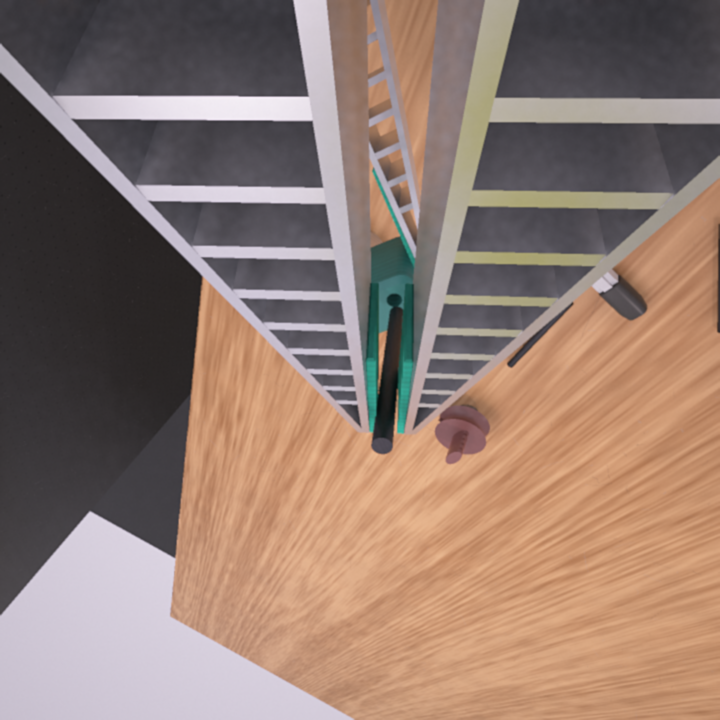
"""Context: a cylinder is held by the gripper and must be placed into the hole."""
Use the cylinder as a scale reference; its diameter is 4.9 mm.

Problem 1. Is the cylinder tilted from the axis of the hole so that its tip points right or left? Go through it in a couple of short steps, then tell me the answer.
Tip at [396, 312]
50 mm back along its center line: [386, 404]
If it were straight, that would be at [395, 419]
The difference has a component of 8.9 px left
At about 3.97 px/mm, that's 8.9 / 3.97 = 2.2 mm
Its tail end leans asin(2.2 / 50) = 3° that way, so its tip points right
So: Right
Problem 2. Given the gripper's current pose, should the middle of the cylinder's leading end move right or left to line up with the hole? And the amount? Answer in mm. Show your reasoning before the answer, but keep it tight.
Tip at [396, 312], hole at [394, 300]
Gap along the axis ≈ 4.8 mm
Pushed straight in, it lands at [396, 305]
Its miss has a component of 2.7 px right
Scale that way ≈ 2.96 px/mm
Offset = 2.7 / 2.96 = 0.9 mm
So: Left, 0.9 mm
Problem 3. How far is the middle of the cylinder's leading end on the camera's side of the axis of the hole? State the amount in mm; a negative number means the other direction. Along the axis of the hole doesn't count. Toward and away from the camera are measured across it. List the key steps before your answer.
Tip at [396, 312], hole at [394, 300]
Gap along the axis ≈ 4.8 mm
Pushed straight in, it lands at [396, 305]
Its miss has a component of 5.1 px away from the camera
Scale that way ≈ 2.53 px/mm
Offset = 5.1 / 2.53 = 2.0 mm
So: -2.0
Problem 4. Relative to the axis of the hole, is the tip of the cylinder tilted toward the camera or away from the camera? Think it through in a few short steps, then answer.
If it were straight, the cylinder would be seen about 33° from end-on
It's seen about 27° from end-on
Its tail end leans 33 - 27 = 6° toward the camera, so its tip points away from the camera
So: Away
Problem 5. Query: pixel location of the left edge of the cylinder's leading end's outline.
[389, 312]
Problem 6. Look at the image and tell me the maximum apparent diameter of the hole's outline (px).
16 px
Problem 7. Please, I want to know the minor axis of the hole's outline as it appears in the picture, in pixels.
14 px
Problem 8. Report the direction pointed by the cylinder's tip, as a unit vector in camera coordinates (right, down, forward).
[0.11, -0.53, 0.84]
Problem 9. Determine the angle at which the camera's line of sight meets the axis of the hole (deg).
31°
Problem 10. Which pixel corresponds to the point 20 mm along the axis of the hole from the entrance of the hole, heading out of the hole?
[393, 334]
